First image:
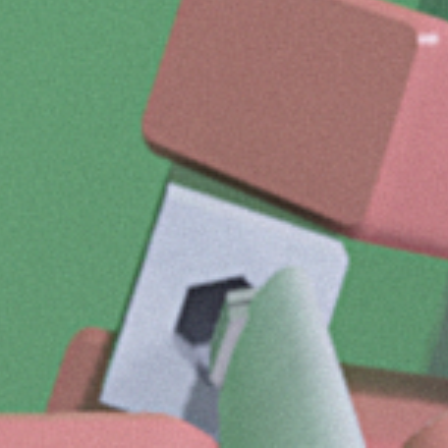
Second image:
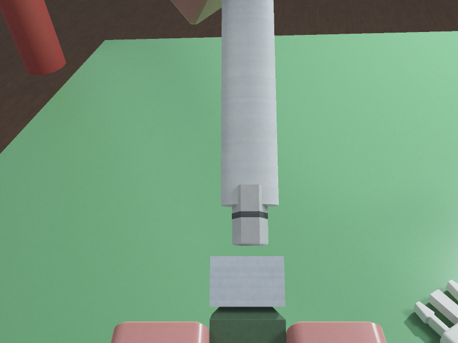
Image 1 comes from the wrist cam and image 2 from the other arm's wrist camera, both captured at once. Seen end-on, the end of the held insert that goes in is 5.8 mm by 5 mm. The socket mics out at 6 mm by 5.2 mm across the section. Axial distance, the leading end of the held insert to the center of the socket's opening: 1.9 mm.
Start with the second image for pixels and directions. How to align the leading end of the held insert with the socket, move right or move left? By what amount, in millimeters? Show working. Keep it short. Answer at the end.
Tip at [250, 244], socket at [245, 257]
Gap along the axis ≈ 1.9 mm
Pushed straight in, it lands at [250, 257]
Its miss has a component of 4.6 px right
Scale that way ≈ 6.27 px/mm
Offset = 4.6 / 6.27 = 0.7 mm
=> left, 0.7 mm

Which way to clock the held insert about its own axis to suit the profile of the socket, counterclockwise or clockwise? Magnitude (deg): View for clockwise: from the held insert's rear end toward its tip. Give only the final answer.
counterclockwise, 2 degrees
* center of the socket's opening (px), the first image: [225, 330]
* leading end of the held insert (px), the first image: [263, 335]
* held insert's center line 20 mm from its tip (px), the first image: [275, 411]
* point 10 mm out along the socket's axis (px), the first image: [226, 363]
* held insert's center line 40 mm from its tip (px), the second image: [247, 19]
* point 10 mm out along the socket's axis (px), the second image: [245, 196]
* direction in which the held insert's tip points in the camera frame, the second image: [0.00, 0.97, -0.23]
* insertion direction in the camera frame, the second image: [0.00, 0.97, -0.23]
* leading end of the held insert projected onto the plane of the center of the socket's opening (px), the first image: [262, 329]
